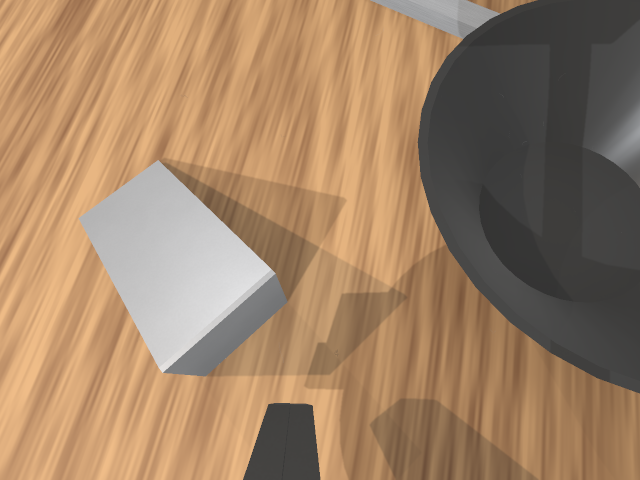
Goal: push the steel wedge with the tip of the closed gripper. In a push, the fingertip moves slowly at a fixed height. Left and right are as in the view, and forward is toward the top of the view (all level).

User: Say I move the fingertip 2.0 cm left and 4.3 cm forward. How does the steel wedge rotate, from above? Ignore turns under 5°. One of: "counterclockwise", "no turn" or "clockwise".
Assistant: counterclockwise

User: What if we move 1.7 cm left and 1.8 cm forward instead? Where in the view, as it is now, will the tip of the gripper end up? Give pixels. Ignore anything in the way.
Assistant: (241, 356)

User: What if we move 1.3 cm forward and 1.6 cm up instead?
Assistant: (288, 370)
